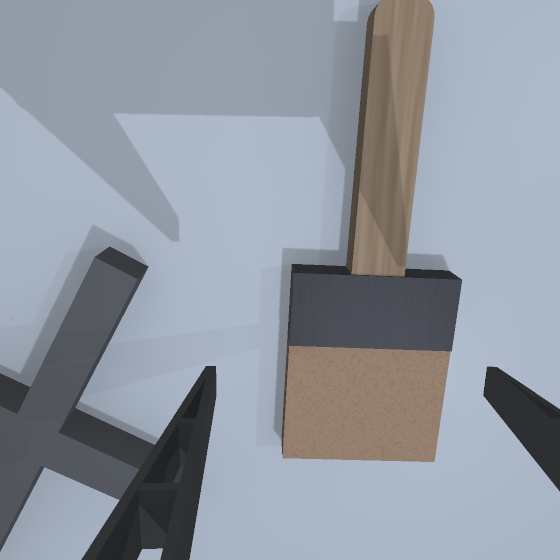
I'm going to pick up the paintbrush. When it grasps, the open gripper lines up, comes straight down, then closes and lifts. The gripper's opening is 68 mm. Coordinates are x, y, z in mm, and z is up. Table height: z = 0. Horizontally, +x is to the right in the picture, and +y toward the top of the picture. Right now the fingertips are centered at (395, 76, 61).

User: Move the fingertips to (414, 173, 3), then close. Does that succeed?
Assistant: Yes.

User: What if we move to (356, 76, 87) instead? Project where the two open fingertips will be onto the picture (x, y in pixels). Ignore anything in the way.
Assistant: (8, 441) and (347, 440)

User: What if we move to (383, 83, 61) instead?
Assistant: (163, 355) and (437, 356)
